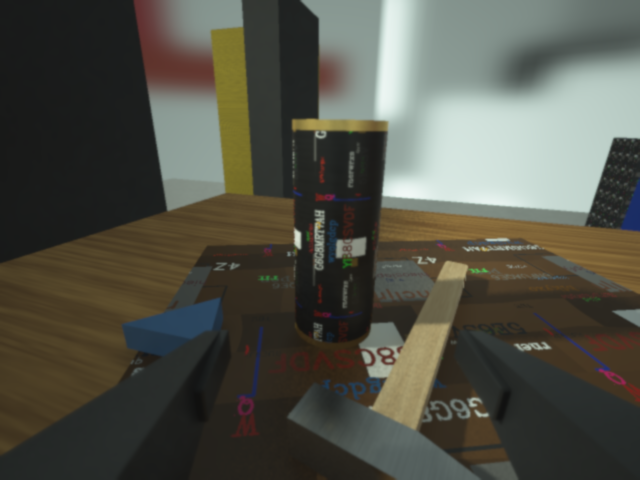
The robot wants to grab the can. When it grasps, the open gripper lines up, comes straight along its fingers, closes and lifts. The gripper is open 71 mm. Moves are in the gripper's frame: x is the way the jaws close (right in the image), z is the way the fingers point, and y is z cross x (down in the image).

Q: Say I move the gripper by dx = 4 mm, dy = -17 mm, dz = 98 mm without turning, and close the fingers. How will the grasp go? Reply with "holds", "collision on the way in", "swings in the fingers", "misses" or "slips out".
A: holds

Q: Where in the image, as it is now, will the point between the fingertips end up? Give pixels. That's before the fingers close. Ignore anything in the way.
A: [337, 209]

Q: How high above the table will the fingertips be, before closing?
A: 84 mm
